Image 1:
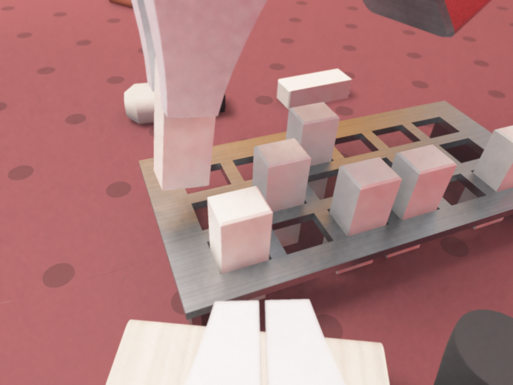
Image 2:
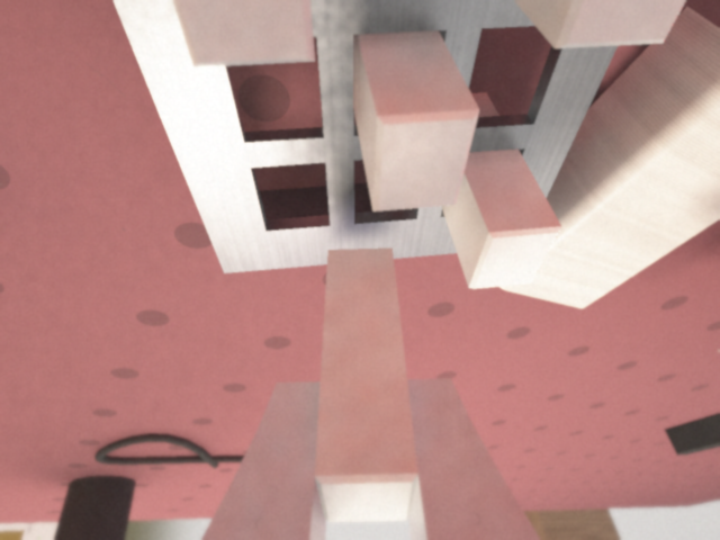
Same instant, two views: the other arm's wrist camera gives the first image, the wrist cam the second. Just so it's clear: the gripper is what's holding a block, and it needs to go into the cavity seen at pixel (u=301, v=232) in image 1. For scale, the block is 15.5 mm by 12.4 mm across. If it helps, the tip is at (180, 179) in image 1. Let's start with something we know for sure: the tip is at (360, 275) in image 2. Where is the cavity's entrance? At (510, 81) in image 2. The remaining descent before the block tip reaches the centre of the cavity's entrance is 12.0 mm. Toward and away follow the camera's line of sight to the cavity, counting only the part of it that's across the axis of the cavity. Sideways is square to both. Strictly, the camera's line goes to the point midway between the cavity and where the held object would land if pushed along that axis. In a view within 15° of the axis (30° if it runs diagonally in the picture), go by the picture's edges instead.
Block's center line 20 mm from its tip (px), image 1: (183, 124)
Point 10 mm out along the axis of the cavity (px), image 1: (304, 211)
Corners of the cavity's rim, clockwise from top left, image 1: (269, 224), (313, 212), (333, 240), (287, 254)
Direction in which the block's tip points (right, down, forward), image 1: [-0.14, 0.83, 0.54]
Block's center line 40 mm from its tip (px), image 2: (366, 477)
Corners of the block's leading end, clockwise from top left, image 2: (332, 250), (388, 248), (386, 297), (336, 299)
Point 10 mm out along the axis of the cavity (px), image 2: (532, 115)
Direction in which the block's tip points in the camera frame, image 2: [-0.01, -0.68, 0.73]
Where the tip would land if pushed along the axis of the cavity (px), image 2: (354, 232)
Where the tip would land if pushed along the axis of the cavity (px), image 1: (183, 205)
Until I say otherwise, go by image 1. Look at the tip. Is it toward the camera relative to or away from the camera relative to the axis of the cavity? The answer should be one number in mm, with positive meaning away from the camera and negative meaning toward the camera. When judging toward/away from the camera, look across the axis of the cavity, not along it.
12.3
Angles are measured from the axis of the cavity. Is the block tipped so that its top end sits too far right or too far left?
right
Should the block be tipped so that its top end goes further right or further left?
left
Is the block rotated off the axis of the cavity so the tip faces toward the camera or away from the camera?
Toward
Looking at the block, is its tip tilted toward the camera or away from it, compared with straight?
toward
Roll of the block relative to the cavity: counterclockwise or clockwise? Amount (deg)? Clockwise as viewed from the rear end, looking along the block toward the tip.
Counterclockwise, 1°
